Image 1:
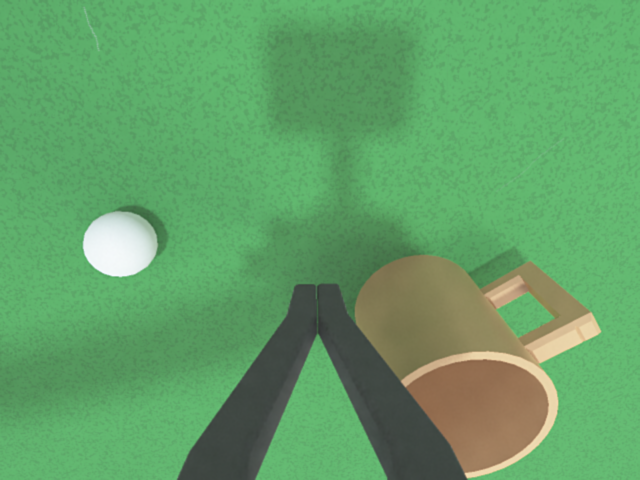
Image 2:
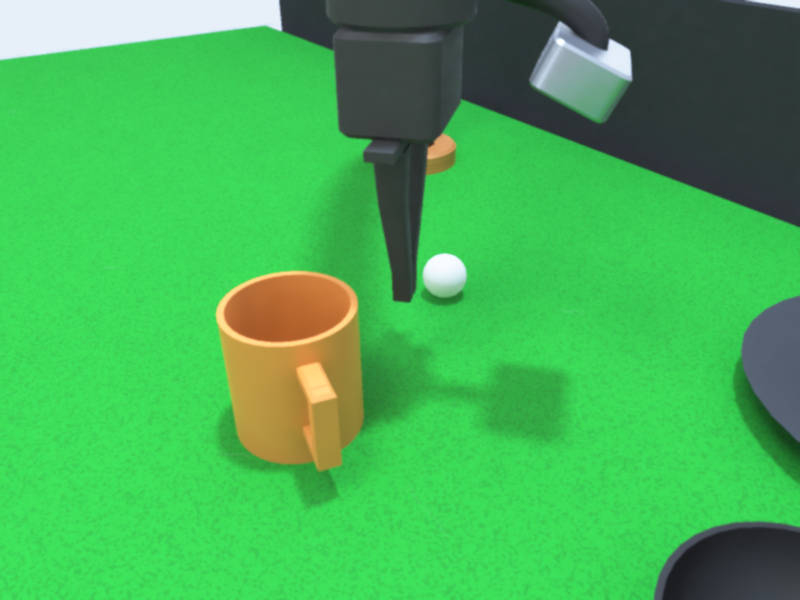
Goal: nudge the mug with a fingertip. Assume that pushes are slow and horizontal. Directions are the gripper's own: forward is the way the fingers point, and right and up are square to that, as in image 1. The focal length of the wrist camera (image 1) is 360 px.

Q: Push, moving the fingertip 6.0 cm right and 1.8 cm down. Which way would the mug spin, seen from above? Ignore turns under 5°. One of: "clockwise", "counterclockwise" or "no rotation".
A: clockwise

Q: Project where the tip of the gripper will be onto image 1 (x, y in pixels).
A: (458, 328)

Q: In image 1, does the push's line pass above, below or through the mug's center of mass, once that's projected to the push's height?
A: Above it
